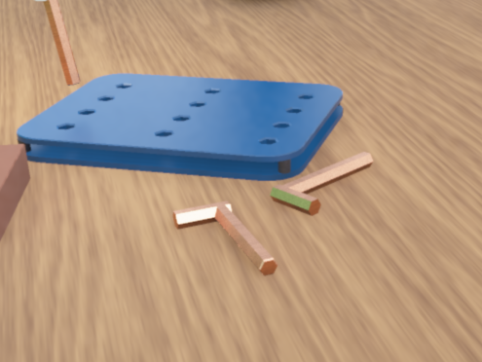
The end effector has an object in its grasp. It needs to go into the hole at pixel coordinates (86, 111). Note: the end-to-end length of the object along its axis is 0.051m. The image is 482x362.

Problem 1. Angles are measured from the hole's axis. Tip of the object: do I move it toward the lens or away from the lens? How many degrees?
Away from the lens, 6°
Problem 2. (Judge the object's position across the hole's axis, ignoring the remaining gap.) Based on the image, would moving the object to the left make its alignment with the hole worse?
Yes
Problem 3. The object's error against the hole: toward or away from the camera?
Away
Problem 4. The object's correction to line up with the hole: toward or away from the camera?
Toward
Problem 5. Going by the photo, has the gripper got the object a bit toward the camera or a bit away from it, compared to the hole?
A bit away from the camera, 8.4 mm.
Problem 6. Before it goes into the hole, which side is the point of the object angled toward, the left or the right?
It's angled toward the right.
